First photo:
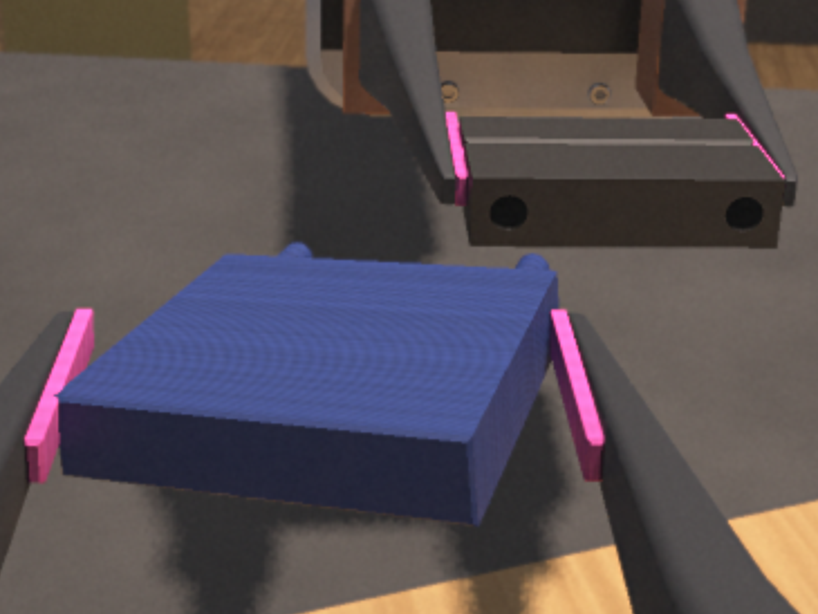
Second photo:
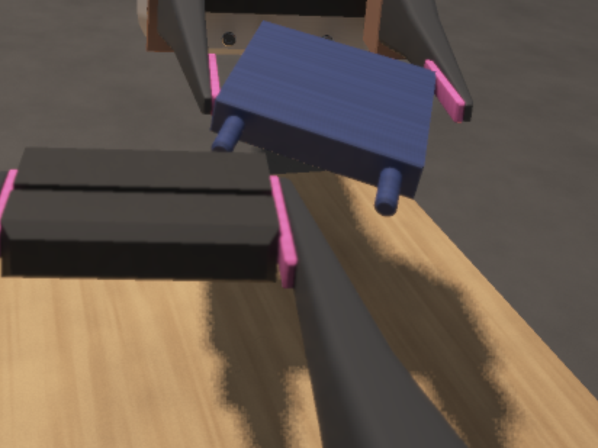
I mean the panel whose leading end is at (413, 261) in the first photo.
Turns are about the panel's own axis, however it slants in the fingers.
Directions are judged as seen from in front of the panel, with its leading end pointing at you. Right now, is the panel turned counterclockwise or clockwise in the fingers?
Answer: clockwise

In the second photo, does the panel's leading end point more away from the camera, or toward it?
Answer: toward

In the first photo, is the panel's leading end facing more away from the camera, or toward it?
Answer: away
